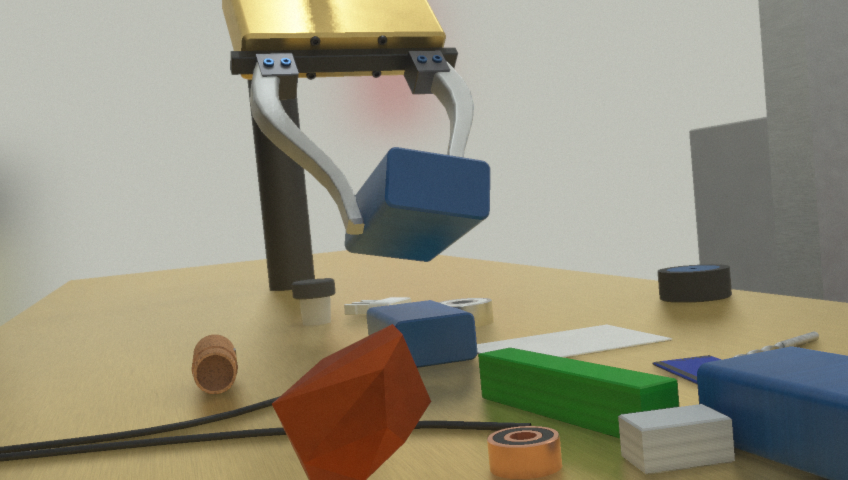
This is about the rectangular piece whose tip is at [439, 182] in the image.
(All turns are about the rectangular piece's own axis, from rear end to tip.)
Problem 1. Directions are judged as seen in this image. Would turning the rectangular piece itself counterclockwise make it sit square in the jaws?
Yes

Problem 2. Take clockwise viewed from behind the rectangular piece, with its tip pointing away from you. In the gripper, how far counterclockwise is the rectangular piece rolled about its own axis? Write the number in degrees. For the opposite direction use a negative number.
13

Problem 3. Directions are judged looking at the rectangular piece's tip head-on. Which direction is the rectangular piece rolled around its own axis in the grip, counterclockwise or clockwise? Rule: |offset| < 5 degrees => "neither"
Clockwise
